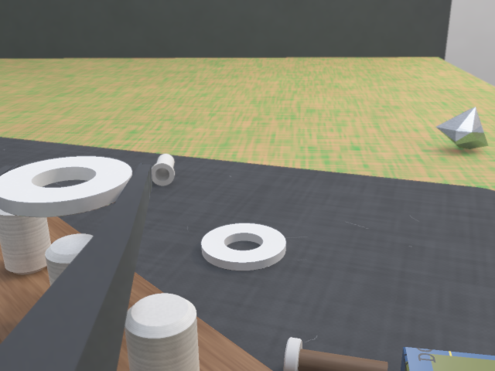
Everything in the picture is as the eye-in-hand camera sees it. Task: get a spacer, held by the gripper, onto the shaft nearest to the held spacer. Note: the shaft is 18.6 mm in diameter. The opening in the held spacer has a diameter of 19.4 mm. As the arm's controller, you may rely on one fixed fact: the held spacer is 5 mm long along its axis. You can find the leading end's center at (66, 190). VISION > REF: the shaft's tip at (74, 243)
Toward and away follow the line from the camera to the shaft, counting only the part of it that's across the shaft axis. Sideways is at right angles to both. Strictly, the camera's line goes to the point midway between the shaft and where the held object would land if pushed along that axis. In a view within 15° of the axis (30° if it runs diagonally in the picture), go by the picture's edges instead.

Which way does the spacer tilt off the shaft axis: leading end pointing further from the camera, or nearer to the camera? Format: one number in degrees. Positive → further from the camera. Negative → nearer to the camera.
0
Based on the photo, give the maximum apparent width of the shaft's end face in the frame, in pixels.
47
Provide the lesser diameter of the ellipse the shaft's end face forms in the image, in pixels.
19
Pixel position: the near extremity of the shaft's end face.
(75, 253)
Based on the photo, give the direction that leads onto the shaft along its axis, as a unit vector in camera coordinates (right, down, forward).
[0.02, 0.93, 0.35]
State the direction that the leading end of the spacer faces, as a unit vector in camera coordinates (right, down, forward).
[0.02, 0.93, 0.35]
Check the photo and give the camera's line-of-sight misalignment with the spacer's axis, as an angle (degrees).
70
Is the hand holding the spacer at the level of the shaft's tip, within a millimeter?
no
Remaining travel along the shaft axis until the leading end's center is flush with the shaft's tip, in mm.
18.3 mm
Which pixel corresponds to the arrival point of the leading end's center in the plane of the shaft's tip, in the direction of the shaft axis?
(74, 242)
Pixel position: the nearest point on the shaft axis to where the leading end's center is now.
(66, 191)
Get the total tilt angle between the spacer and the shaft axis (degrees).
0
